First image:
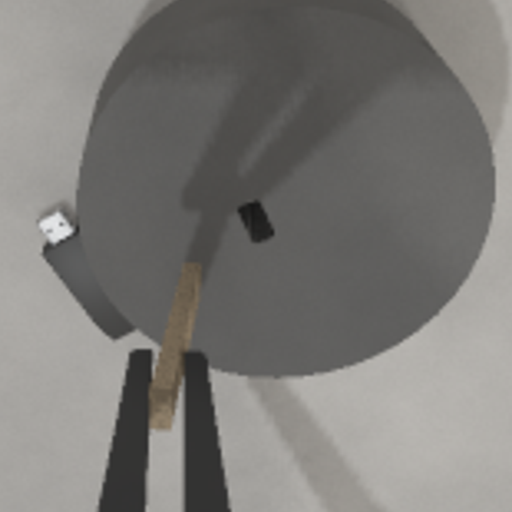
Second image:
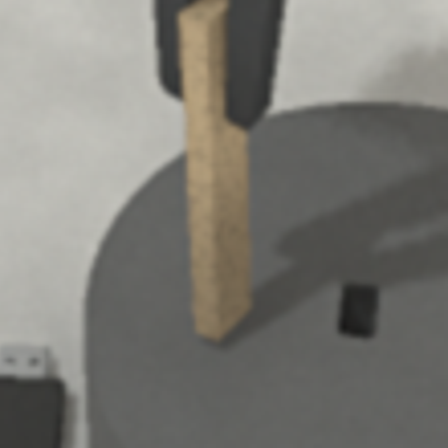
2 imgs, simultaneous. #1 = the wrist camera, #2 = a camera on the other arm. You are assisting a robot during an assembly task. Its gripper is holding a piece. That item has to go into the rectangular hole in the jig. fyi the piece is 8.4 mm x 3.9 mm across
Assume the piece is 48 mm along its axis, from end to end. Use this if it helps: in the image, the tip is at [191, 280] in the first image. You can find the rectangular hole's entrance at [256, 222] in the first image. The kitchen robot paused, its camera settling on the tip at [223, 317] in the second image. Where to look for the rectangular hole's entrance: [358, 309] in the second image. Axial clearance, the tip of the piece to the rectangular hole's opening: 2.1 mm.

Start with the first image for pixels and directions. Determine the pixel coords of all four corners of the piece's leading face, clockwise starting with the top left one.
[183, 262], [201, 263], [200, 298], [182, 297]

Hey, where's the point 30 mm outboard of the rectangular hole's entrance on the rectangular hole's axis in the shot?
[268, 301]

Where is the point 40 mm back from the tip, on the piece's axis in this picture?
[166, 383]

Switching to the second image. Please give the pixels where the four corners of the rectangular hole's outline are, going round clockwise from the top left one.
[343, 280], [380, 285], [375, 338], [336, 333]

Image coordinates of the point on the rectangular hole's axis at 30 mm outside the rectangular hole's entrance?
[378, 145]

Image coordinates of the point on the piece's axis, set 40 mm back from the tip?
[213, 61]

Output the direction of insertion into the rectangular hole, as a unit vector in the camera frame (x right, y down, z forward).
[-0.02, 0.78, 0.63]

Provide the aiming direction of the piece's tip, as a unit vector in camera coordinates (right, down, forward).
[0.03, 0.85, 0.52]

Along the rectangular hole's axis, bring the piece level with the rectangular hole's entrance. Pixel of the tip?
[223, 327]

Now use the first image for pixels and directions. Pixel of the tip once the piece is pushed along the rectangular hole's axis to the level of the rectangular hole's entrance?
[191, 275]

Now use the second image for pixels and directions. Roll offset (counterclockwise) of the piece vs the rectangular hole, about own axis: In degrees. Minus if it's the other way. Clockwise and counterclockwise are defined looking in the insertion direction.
-25.4

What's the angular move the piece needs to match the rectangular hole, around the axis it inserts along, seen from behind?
25.4 degrees counterclockwise

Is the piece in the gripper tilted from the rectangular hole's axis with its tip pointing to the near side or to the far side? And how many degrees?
near side, 7.3°

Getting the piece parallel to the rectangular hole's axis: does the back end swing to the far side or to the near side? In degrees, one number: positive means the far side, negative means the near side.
-7.3

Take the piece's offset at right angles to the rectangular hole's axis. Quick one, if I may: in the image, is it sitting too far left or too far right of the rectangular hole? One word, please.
left

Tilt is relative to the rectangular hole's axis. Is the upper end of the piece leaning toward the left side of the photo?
Yes

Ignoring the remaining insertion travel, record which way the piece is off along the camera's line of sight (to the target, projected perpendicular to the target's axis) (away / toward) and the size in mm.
Toward, 5.4 mm

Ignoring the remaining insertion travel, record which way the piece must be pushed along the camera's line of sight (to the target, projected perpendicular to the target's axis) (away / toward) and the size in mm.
Away, 5.4 mm

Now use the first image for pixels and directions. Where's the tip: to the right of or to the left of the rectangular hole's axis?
left

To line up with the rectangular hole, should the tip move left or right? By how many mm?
right, 14.6 mm

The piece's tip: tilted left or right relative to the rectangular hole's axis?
right

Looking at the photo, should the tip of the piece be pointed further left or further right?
It should be pointed further left.
